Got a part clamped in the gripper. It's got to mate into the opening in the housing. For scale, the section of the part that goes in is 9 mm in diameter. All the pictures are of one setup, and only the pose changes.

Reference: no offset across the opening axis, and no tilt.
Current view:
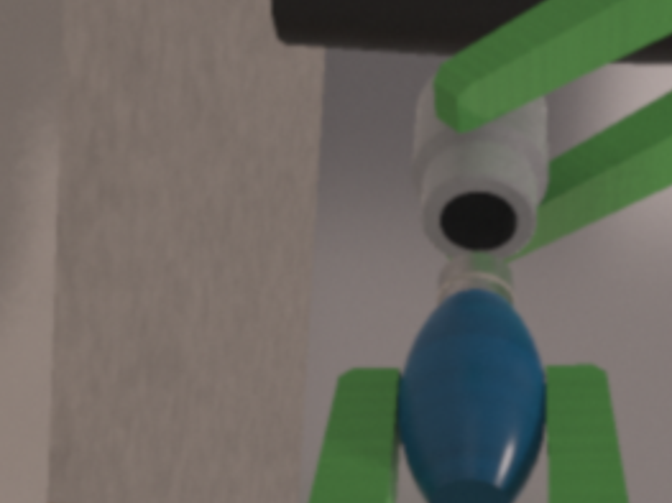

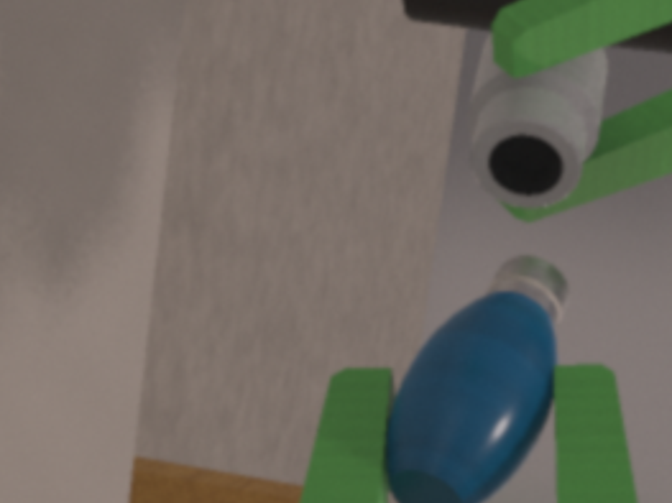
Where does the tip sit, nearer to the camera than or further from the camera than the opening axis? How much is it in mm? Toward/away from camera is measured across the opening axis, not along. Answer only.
Further, 0.7 mm

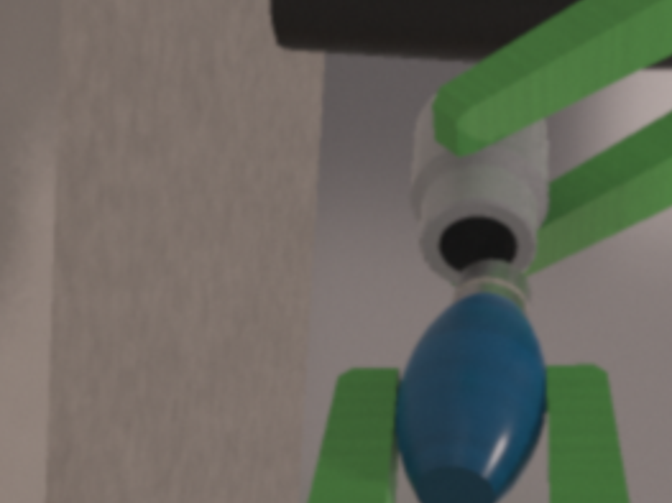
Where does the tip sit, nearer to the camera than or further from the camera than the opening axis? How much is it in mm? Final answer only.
Further, 0.9 mm

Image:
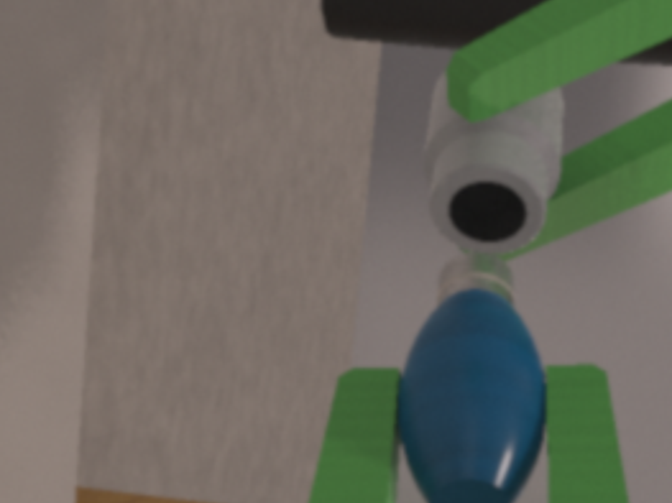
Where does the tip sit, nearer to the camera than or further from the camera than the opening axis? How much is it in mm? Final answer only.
Further, 1.4 mm

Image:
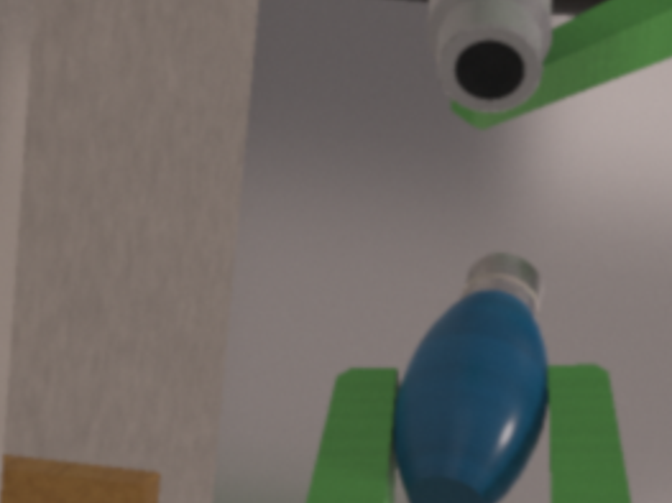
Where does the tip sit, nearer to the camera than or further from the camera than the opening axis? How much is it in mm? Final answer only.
Further, 1.8 mm

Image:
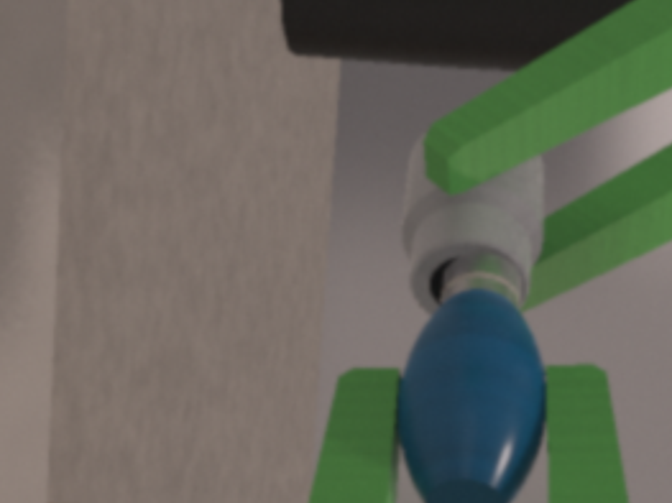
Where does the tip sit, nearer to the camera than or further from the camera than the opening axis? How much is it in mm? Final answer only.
Nearer, 1.4 mm

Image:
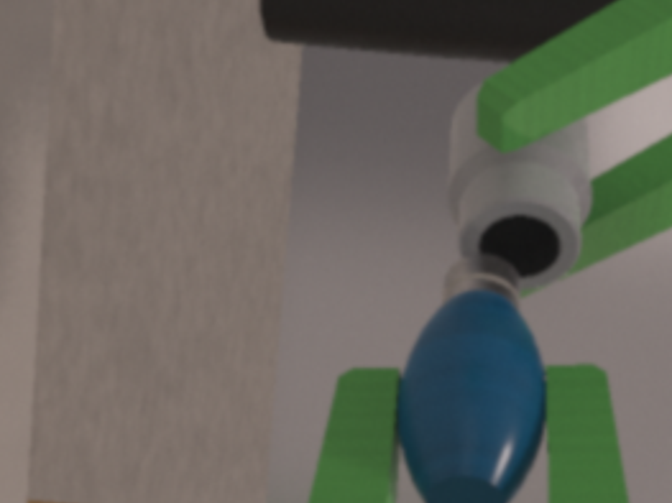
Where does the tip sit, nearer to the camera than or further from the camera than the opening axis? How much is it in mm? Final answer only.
Further, 4.4 mm

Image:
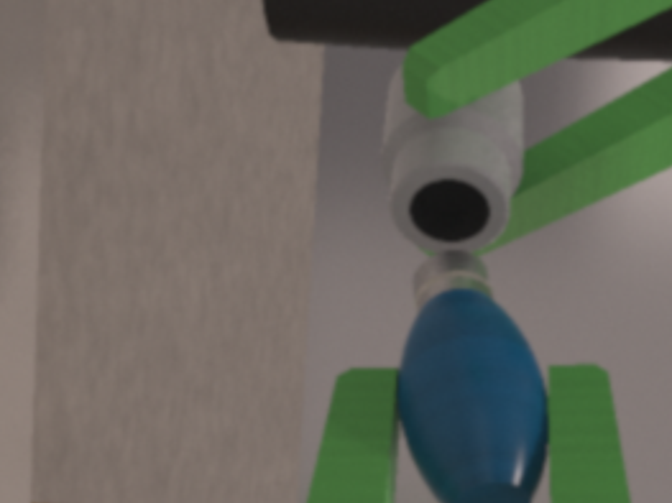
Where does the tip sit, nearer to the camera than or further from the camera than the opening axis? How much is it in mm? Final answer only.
Further, 4.1 mm
